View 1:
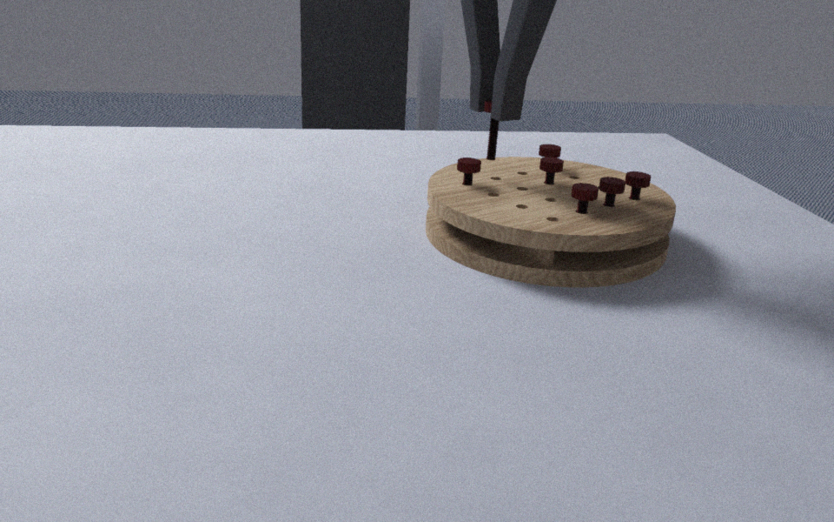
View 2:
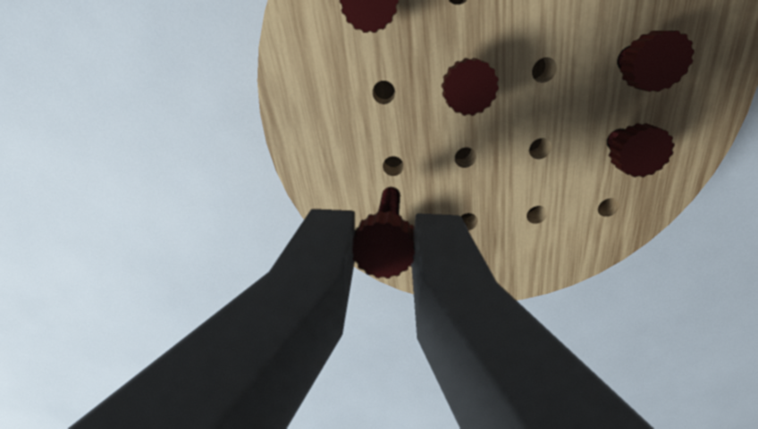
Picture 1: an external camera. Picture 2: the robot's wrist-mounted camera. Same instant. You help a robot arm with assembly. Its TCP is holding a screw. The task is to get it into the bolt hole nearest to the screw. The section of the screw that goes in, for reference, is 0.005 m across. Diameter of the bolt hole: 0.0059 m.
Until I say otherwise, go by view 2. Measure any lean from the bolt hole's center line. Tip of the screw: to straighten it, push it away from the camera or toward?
Toward
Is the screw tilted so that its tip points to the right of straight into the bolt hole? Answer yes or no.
yes
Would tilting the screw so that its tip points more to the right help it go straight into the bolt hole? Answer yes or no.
no
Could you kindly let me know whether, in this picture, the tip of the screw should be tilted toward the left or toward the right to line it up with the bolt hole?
The tip should be tilted toward the left.
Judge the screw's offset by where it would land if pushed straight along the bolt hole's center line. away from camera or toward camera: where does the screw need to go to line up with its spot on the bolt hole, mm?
toward camera, 4.1 mm
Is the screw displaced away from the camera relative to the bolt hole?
Yes
